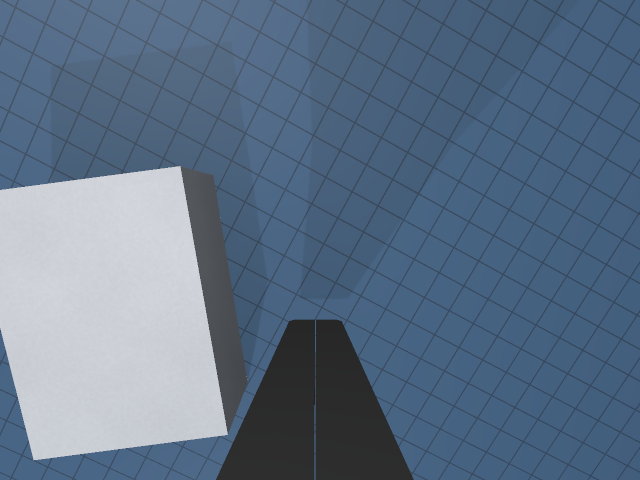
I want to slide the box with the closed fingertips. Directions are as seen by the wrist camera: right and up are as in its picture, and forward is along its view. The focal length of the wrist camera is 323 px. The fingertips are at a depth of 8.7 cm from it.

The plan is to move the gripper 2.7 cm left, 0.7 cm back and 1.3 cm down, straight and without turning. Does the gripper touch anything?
Yes

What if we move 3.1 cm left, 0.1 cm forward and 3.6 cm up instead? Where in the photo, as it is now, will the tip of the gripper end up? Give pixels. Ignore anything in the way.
(200, 196)

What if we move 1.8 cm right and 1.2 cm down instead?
(381, 371)
